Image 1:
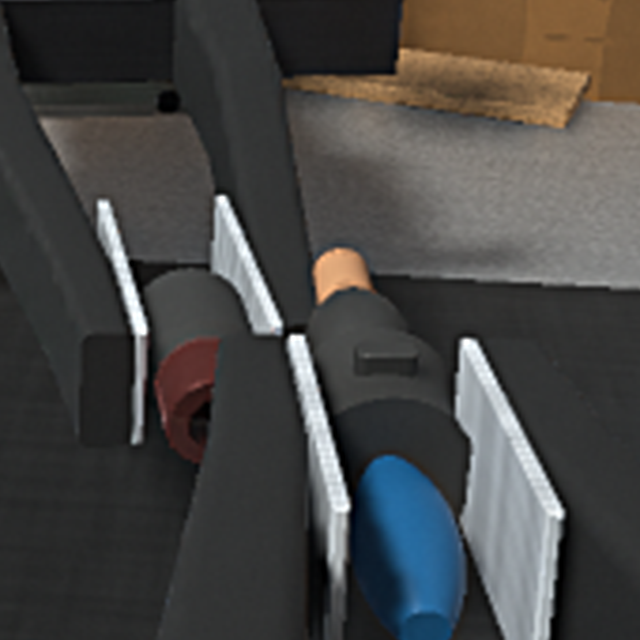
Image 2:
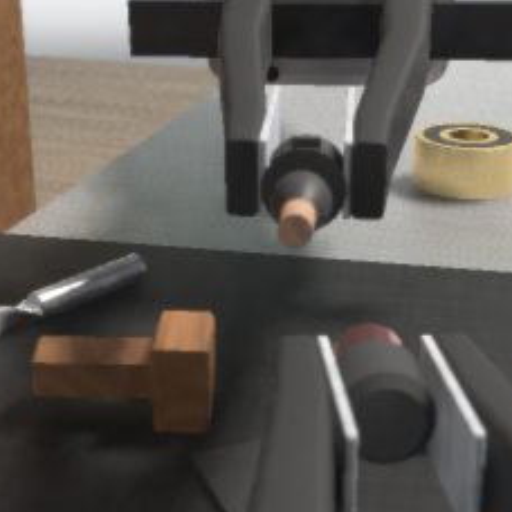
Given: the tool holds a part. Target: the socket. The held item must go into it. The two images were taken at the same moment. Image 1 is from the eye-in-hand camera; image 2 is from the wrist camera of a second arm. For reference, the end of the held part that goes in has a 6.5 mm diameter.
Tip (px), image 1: [340, 271]
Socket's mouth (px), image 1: [217, 424]
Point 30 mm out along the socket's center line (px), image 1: [259, 574]
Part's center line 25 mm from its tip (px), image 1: [365, 379]
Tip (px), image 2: [294, 231]
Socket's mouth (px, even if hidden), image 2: [367, 356]
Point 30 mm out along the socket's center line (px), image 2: [350, 301]
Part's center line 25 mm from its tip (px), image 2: [302, 195]
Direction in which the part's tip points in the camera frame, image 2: [-0.12, 0.30, -0.95]
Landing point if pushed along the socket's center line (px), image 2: [295, 235]
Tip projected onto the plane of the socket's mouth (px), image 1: [334, 260]
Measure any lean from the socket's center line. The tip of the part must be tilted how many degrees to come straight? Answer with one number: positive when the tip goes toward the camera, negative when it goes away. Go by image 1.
+3°
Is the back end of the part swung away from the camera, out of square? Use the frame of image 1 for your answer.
No
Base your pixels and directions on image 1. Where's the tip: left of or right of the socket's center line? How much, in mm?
20.3 mm right
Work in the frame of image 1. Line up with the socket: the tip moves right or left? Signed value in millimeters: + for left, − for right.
+20.3
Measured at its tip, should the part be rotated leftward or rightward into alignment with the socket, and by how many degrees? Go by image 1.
Leftward, 6°
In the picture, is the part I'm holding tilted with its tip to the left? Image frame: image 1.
No
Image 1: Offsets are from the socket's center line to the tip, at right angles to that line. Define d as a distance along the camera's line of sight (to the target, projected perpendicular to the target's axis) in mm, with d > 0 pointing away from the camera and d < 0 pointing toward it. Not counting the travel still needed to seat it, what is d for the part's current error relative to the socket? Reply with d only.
-16.5
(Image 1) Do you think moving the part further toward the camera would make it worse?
Yes
